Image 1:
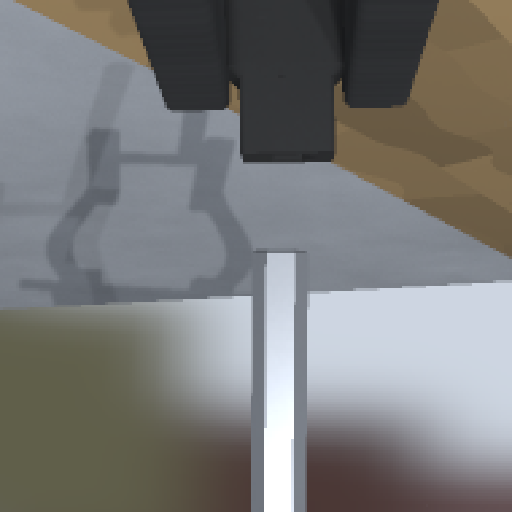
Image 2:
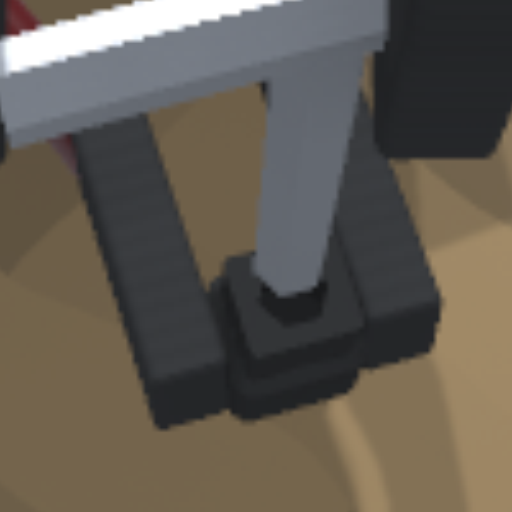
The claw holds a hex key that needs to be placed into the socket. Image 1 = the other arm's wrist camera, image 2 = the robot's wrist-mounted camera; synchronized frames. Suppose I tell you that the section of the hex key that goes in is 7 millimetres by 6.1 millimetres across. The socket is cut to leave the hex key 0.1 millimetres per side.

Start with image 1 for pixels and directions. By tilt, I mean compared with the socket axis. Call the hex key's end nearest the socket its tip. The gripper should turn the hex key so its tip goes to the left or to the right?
So the tip goes to the left.
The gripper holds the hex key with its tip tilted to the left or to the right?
The tip is tilted to the right.
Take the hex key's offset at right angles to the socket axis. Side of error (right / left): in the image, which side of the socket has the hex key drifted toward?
Left
